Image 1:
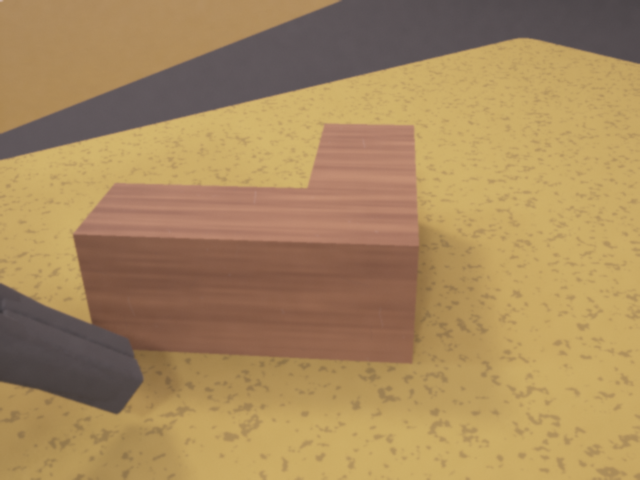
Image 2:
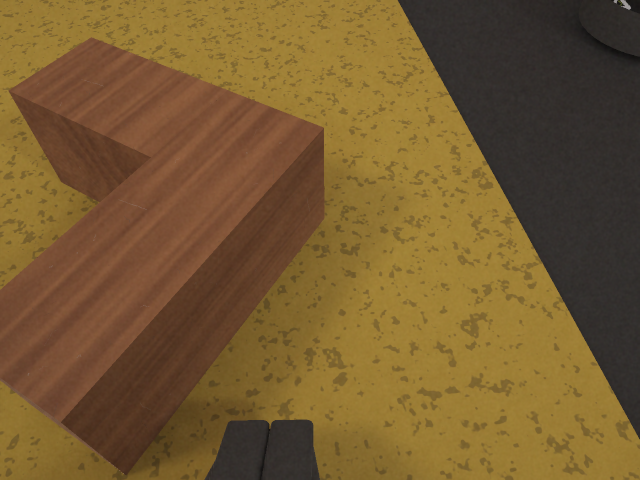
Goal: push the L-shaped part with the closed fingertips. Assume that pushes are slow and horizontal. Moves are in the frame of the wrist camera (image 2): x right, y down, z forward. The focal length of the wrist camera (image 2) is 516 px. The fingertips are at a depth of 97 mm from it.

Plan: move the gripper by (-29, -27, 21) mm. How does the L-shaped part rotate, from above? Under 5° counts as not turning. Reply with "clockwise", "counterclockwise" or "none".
clockwise
